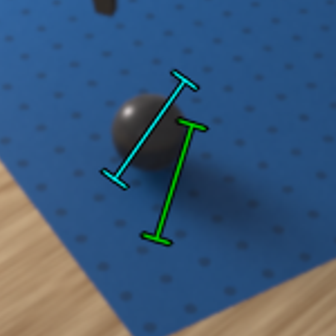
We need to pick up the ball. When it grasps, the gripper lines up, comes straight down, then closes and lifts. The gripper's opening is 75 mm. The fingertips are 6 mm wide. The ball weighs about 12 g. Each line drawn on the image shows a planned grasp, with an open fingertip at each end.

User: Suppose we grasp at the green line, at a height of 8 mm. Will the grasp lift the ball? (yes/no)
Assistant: no
